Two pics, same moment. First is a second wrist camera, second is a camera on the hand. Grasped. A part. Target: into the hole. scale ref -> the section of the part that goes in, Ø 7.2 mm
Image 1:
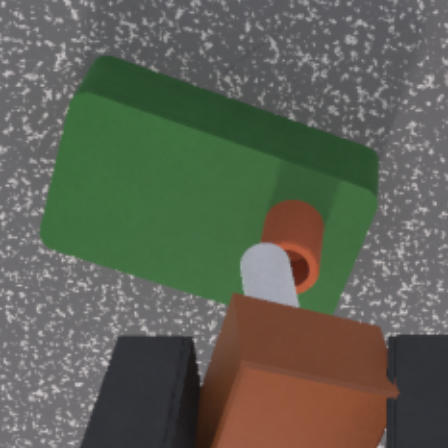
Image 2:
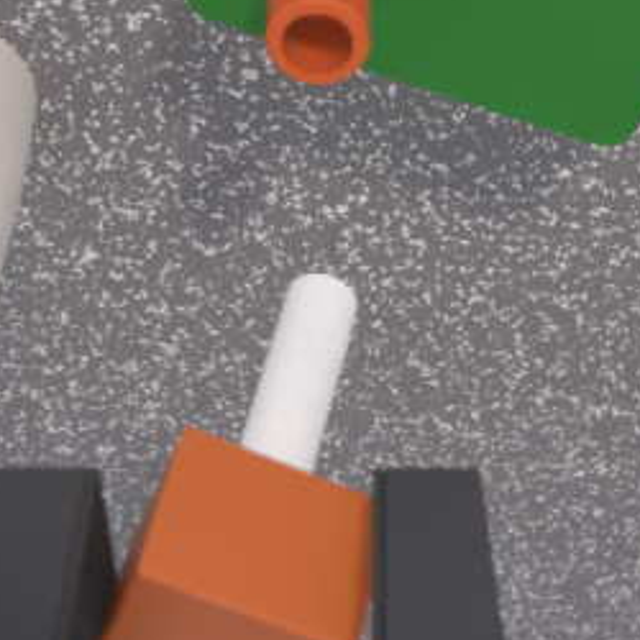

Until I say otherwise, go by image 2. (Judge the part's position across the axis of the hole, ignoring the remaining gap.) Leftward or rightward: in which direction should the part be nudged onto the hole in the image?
Leftward

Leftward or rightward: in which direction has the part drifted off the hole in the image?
Rightward

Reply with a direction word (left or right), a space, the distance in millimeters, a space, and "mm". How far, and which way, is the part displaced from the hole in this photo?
right 1.5 mm

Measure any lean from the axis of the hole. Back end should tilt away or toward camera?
toward

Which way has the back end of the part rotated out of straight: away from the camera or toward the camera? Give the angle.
Away from the camera, 2°

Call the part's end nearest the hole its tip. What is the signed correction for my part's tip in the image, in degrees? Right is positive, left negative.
-10°

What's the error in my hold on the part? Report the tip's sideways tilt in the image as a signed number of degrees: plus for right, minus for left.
10°

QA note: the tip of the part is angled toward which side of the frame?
Right

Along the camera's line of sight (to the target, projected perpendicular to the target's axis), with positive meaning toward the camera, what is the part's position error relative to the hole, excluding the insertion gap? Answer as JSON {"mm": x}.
{"mm": -14.0}

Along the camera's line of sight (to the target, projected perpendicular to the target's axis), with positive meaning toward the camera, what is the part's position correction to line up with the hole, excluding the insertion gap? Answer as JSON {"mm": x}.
{"mm": 14.0}

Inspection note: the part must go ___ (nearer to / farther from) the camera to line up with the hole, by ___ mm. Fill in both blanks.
Nearer to, 14.0 mm
